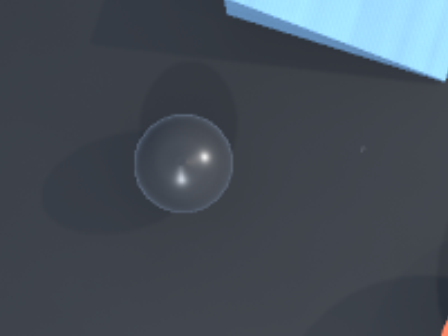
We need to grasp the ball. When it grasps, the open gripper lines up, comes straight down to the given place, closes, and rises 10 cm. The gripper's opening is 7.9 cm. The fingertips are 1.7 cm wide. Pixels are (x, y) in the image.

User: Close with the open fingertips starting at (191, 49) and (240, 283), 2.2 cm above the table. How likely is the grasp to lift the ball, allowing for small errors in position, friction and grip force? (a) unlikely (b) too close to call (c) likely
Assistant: b
